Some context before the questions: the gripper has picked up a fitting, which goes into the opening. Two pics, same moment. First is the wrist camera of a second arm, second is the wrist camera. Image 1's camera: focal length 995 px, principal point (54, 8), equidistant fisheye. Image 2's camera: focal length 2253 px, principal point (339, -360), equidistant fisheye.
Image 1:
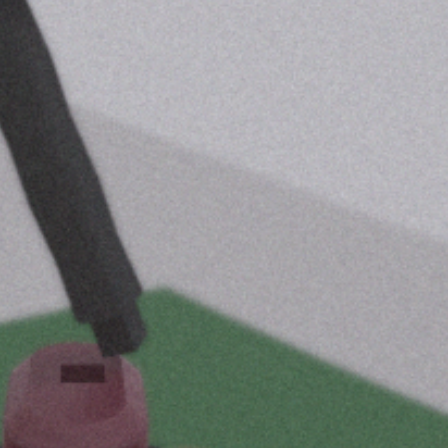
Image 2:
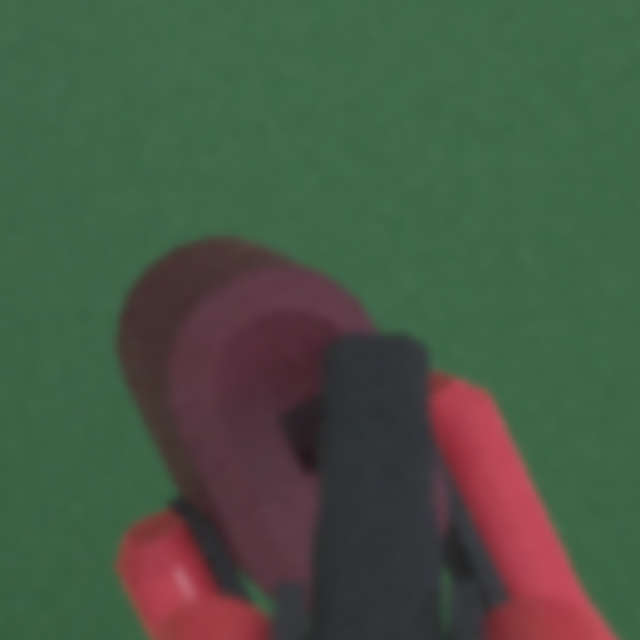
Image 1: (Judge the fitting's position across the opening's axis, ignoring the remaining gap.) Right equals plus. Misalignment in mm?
4 mm
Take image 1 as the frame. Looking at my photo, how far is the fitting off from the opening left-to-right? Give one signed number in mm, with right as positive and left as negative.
+4 mm
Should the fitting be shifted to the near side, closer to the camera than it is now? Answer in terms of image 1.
Yes
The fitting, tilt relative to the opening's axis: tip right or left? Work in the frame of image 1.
right
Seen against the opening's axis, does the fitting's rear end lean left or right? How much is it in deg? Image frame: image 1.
left, 21°
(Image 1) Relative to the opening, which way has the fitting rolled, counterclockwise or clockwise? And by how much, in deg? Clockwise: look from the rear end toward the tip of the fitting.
clockwise, 23°
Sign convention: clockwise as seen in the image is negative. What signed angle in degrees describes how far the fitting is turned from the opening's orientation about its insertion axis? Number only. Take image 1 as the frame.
-23
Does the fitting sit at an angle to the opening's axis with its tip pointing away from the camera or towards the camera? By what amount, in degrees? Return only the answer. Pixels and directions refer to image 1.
away, 1°
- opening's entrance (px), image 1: (82, 373)
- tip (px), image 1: (126, 346)
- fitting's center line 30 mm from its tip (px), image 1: (20, 80)
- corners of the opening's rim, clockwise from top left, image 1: (60, 364), (104, 364), (105, 382), (60, 382)
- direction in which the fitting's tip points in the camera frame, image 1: [0.36, 0.93, 0.06]
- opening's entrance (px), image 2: (321, 430)
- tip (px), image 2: (376, 361)
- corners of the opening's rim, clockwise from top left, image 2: (275, 416), (338, 382), (367, 444), (304, 477)
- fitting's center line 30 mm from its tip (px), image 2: (377, 570)
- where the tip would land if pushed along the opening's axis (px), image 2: (367, 356)
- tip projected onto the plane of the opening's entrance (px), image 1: (126, 361)
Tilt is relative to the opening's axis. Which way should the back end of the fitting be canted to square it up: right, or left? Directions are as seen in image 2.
It should be canted right.
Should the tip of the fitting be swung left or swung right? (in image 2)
It should be swung left.
